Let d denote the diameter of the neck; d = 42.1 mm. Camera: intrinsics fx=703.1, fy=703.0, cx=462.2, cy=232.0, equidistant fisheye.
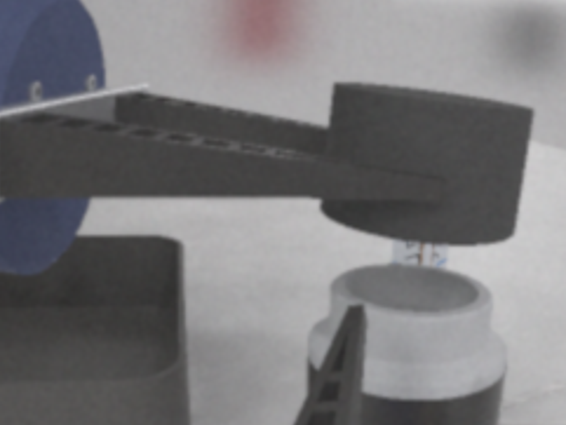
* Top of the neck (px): x=412, y=287
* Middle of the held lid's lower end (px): x=417, y=218
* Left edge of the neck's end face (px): x=334, y=280
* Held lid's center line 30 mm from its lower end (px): x=433, y=96
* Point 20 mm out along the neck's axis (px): x=418, y=211
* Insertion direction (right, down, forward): [-0.10, 0.96, 0.25]
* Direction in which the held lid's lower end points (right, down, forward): [-0.14, 0.96, 0.23]
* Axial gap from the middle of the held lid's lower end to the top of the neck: 19 mm
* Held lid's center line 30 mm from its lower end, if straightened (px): x=428, y=95
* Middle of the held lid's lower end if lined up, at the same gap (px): x=418, y=215
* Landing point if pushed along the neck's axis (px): x=411, y=290
